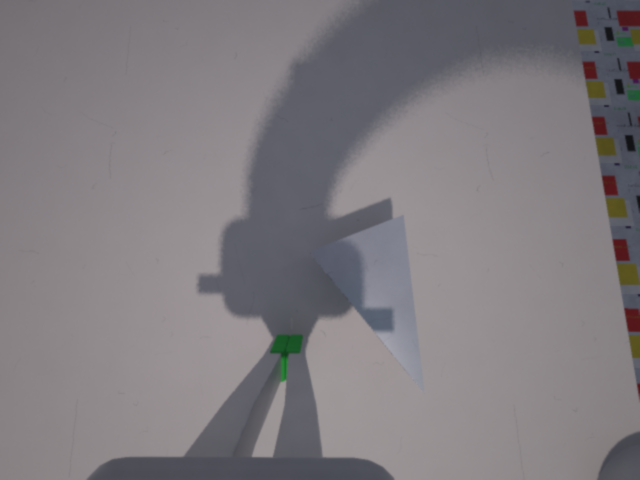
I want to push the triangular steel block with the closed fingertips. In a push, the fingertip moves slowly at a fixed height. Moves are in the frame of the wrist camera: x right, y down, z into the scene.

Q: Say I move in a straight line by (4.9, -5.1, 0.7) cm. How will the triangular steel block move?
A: It slides, and turns clockwise by about 25° (seen from above).
